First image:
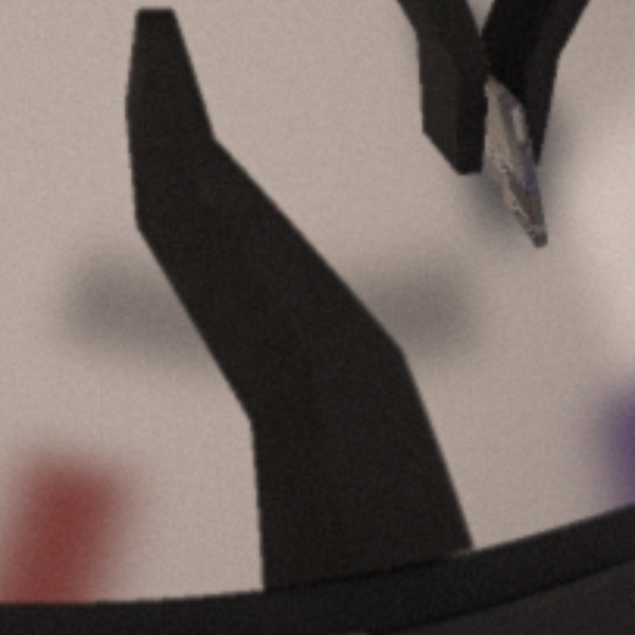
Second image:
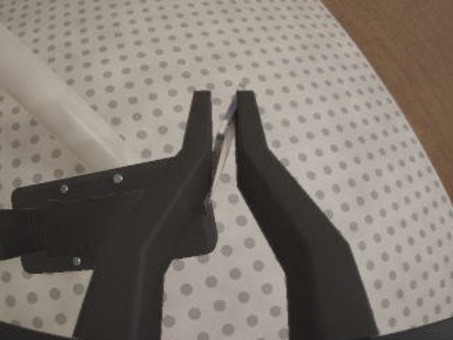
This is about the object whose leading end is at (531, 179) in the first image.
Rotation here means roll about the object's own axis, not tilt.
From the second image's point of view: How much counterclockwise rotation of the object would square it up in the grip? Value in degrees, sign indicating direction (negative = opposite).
17
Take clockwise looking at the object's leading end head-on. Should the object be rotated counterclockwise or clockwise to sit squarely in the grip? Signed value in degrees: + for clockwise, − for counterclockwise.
17
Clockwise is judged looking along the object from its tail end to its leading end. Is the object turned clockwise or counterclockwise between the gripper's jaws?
clockwise
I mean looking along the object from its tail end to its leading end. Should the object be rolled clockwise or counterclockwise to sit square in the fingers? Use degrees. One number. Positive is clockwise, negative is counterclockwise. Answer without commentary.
-17
